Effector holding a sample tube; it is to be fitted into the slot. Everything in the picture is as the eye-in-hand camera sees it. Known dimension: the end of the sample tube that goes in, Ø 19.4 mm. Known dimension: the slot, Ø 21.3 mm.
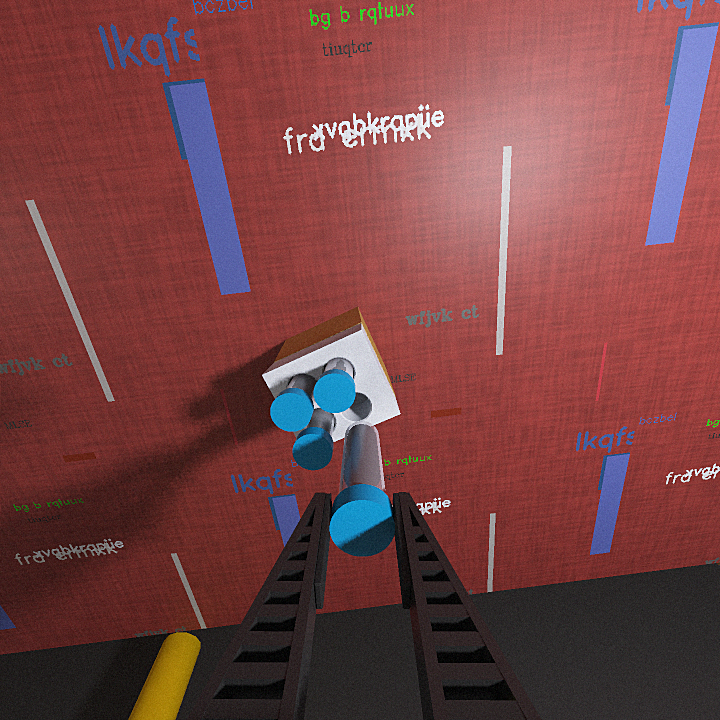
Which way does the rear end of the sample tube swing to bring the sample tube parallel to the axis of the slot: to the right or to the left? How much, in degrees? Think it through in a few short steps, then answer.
Leading end at [361, 436]
50 mm back along its center line: [362, 491]
If it were straight, that would be at [362, 492]
The difference has a component of 0.8 px to the left
At about 2.39 px/mm, that's 0.8 / 2.39 = 0.3 mm
Its rear end leans asin(0.3 / 50) = 0° that way
So: 0°
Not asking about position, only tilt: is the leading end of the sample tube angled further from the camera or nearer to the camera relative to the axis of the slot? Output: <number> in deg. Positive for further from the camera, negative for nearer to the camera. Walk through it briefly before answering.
If it were straight, the sample tube would be seen about 27° from end-on
It's seen about 27° from end-on
Its rear end leans 27 - 27 = 0°
So: 0
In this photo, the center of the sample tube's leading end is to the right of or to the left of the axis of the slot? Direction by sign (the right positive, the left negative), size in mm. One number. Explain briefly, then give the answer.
Leading end at [361, 436], slot at [355, 407]
Gap along the axis ≈ 40.4 mm
Pushed straight in, it lands at [361, 408]
Its miss has a component of 5.6 px to the right
Scale that way ≈ 1.45 px/mm
Offset = 5.6 / 1.45 = 3.9 mm
So: 3.9
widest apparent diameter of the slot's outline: 31 px
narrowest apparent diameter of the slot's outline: 29 px
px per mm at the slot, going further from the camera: 1.4
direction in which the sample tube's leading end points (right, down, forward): [0.01, -0.21, 0.98]
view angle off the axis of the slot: 23°
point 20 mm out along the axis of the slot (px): [355, 419]
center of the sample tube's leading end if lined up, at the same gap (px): [354, 435]
